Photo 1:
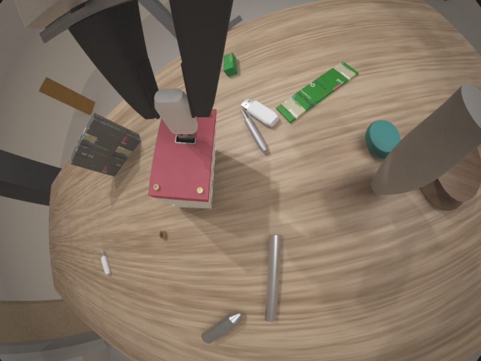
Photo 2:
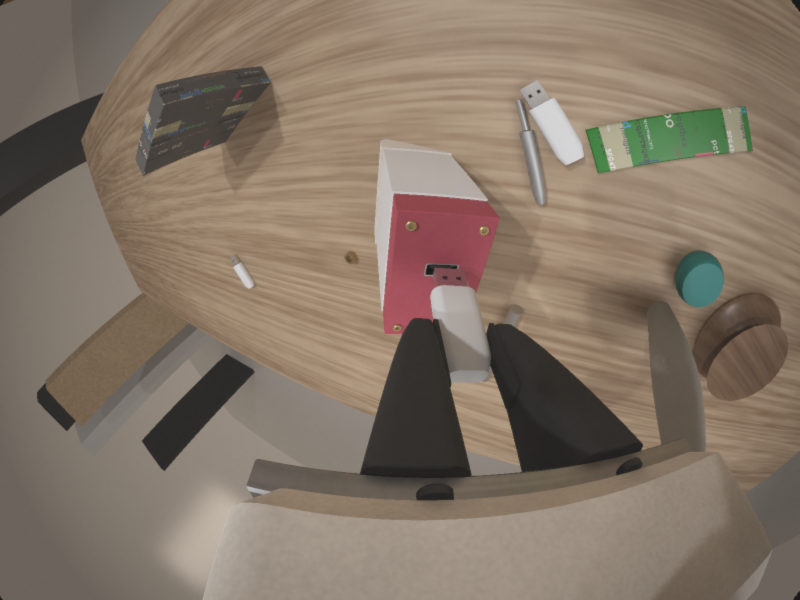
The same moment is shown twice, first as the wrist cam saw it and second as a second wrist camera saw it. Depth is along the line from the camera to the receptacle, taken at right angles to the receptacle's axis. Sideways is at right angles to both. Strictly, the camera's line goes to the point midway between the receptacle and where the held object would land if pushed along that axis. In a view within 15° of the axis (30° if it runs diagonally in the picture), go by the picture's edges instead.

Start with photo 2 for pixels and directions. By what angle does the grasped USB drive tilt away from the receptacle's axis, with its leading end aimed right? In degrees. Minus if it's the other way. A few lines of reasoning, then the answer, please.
Leading end at (448,272)
30 mm back along its center line: (460,333)
If it were straight, that would be at (468,329)
The difference has a component of 8.4 px left
At about 3.09 px/mm, that's 8.4 / 3.09 = 2.7 mm
Its tail end leans asin(2.7 / 30) = 5° that way, so its leading end points right
Answer: 5
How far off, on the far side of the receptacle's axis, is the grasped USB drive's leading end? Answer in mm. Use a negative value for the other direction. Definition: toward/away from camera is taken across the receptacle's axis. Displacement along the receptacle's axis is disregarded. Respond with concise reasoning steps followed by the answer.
Photo 2: leading end at (448,272), receptacle at (441,270)
Photo 1: leading end at (187,134), receptacle at (185,139)
Let g be the gap along the axis, d the offset away from photo 2's camera, and s the offset to the right in photo 2
s ≈ 2.3 mm
In photo 2 it looks 1.8 mm out along the axis: 0.63 g + 0.77 d - 0.01 s = 1.8
In photo 1 it looks 2.1 mm out along the axis: 0.43 g - 0.9 d + 0.03 s = 2.1
Solving: g = 3.6 mm, d = -0.6 mm
Answer: -0.6
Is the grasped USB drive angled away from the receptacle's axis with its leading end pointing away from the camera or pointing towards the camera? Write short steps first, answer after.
If it were straight, the grasped USB drive would be seen about 40° from end-on
It's seen about 42° from end-on
Its tail end leans 42 - 40 = 2° away from the camera, so its leading end points towards the camera
Answer: Towards
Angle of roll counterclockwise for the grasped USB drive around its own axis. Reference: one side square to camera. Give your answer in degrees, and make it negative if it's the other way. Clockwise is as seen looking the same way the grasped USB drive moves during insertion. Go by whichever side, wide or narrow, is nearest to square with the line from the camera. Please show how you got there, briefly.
Across its leading end, its midline runs from (433,271) to (463,273)
Square to the camera, that would run from (433,275) to (463,269)
So it's rolled about 20° clockwise
Answer: -20
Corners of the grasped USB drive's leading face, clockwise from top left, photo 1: (179,131), (197,131), (196,138), (178,137)
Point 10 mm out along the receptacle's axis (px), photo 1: (183,132)
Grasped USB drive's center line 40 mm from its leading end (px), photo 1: (171,102)
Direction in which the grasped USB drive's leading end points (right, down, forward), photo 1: [-0.07, 0.13, 0.99]
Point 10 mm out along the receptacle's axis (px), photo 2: (446,286)
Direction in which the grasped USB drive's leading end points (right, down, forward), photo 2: [-0.02, -0.72, 0.69]
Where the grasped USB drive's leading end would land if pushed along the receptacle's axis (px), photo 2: (446,267)
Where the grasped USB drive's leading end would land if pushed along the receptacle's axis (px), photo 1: (188,137)
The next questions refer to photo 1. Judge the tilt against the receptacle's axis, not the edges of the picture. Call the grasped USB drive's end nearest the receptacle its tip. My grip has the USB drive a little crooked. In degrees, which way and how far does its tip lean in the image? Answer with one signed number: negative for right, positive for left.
-5°
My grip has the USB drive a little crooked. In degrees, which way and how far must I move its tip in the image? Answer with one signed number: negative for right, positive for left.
5°
